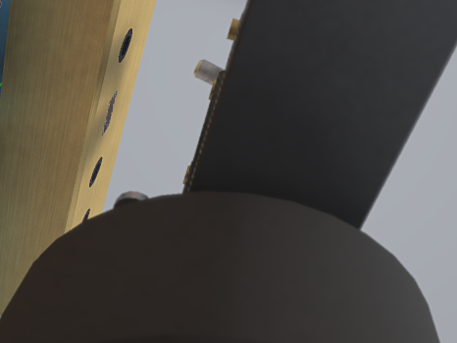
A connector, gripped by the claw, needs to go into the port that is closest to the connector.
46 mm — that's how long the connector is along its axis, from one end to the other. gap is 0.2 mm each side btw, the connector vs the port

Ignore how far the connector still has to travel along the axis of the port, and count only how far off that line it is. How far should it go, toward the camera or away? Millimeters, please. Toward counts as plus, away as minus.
-3.2 mm
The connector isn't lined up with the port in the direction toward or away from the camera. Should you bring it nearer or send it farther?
Farther
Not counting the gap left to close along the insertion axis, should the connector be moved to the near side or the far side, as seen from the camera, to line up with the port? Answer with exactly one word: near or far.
far
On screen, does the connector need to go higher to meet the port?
No
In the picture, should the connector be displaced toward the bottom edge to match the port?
Yes
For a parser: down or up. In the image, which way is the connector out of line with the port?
up
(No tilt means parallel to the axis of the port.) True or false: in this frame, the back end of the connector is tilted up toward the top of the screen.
False
